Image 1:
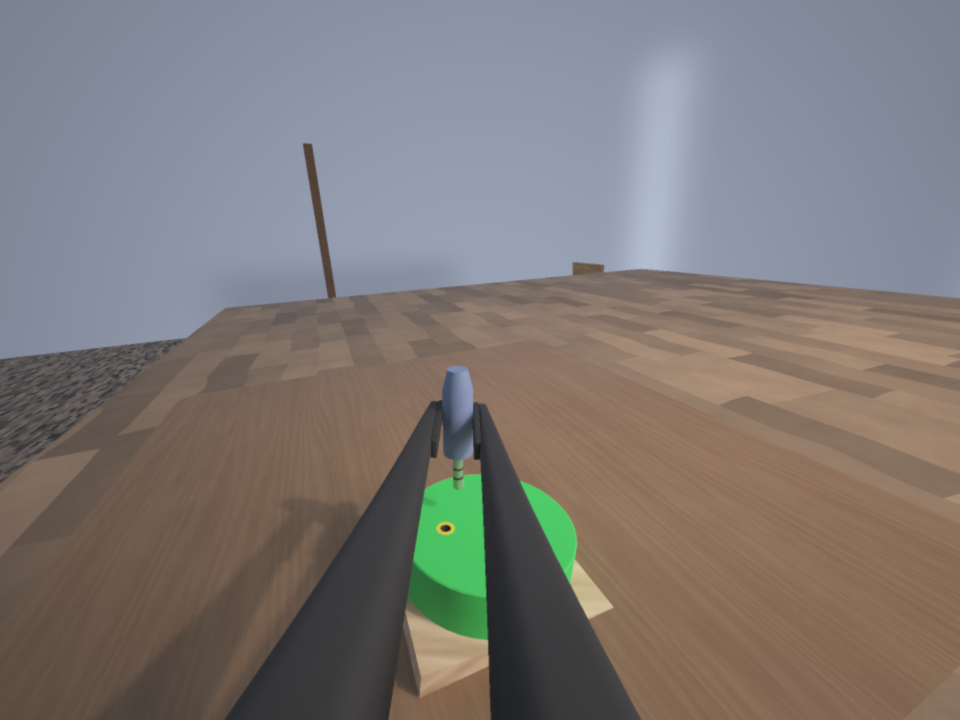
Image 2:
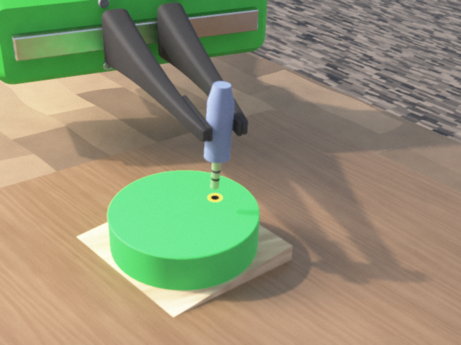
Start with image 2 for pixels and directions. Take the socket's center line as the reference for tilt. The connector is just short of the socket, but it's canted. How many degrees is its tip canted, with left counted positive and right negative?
+2.7°

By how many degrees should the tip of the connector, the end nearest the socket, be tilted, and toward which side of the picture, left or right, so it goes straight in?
2.7° to the right

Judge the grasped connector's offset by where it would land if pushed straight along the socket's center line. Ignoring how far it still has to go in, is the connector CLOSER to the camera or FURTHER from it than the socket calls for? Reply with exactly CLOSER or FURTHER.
CLOSER

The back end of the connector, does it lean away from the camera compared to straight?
Yes
